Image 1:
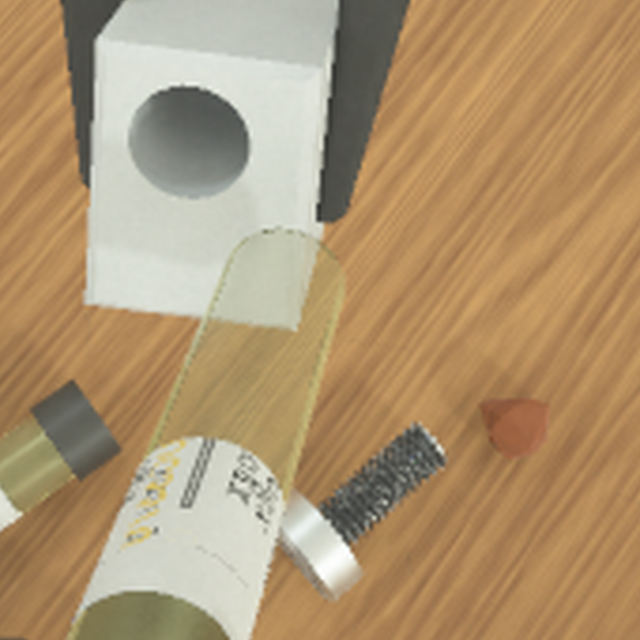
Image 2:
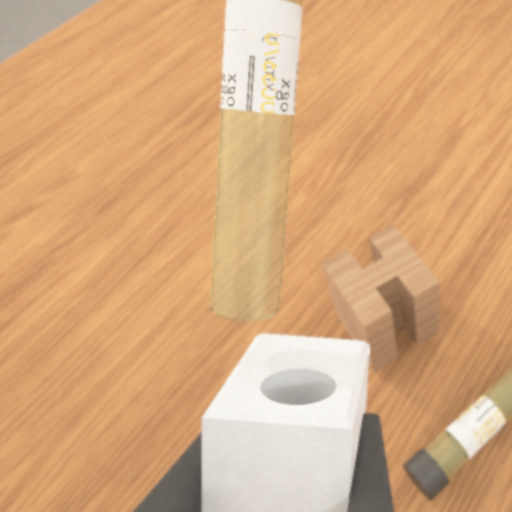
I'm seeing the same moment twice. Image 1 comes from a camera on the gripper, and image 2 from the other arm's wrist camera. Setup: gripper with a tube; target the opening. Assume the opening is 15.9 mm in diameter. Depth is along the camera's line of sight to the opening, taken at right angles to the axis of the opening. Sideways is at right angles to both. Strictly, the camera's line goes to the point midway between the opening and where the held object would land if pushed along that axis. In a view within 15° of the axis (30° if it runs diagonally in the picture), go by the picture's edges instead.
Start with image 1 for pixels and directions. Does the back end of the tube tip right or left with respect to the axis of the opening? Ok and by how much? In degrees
left, 1 degree
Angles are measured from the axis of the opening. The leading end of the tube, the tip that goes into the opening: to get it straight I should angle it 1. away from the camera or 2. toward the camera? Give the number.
1
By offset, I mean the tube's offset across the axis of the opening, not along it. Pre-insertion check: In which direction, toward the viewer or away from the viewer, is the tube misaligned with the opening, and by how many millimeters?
Away from the viewer, 7.7 mm
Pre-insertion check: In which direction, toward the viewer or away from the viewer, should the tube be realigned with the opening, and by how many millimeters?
Toward the viewer, 7.7 mm
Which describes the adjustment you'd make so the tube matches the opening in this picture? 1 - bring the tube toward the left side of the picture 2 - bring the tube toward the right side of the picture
1
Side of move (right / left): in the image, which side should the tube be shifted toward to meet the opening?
Left
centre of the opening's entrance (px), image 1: (189, 143)
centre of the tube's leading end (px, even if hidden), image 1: (285, 279)
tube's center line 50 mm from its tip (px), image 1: (196, 533)
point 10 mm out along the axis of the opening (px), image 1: (173, 175)
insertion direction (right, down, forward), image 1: [0.04, -0.36, 0.93]
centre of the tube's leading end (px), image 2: (245, 310)
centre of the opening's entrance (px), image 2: (298, 385)
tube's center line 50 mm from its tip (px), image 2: (259, 87)
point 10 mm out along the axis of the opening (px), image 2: (300, 341)
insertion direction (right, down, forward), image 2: [-0.07, 0.98, 0.18]
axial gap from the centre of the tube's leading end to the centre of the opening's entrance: 11.0 mm
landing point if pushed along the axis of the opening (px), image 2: (244, 355)
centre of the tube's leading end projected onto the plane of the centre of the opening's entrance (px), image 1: (297, 239)
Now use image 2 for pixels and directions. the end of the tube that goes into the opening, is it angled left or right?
left
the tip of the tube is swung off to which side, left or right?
left
